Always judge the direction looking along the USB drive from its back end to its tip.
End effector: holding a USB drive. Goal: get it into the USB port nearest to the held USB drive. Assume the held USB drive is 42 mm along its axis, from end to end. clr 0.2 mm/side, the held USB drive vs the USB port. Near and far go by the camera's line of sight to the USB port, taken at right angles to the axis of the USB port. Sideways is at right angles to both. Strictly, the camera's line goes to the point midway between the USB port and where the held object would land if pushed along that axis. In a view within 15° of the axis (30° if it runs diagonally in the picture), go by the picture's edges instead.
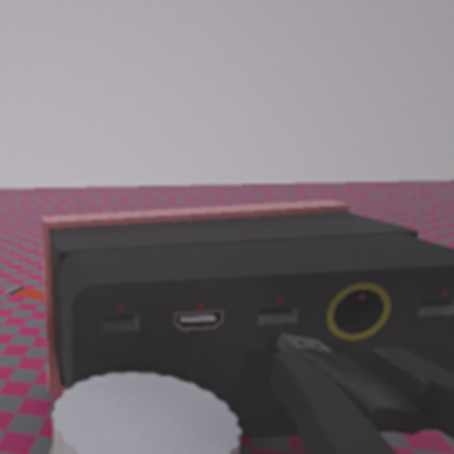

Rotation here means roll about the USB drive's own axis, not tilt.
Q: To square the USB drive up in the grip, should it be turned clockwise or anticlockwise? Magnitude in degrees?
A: anticlockwise, 14°
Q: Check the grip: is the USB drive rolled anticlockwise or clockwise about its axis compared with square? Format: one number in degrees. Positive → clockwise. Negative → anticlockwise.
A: 14
